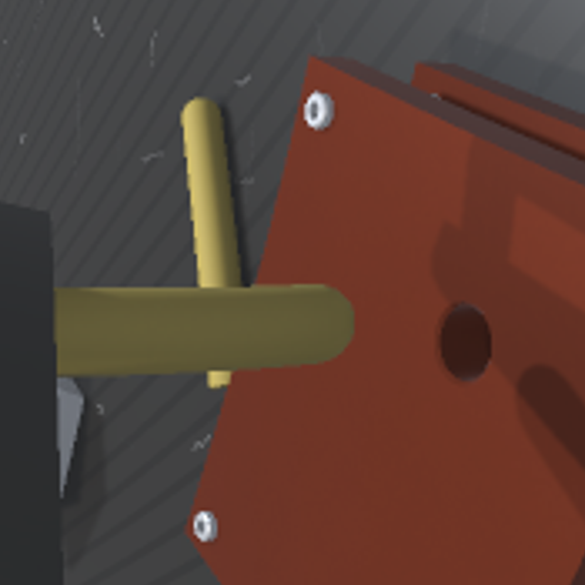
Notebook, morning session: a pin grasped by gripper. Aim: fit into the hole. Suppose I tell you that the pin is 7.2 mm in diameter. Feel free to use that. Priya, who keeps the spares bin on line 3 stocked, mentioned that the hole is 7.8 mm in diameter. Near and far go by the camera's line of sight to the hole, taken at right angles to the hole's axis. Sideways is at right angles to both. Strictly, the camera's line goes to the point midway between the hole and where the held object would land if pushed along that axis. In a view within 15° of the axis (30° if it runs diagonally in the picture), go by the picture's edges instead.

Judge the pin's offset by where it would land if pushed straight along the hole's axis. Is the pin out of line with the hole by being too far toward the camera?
Yes
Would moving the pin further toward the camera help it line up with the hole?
No
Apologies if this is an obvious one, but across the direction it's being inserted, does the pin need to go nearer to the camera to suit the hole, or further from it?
further
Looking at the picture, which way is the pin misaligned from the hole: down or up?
Up
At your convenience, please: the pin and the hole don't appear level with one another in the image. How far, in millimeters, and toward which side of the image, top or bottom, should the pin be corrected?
Toward the bottom, 3 mm
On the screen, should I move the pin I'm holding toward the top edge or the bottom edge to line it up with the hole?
bottom
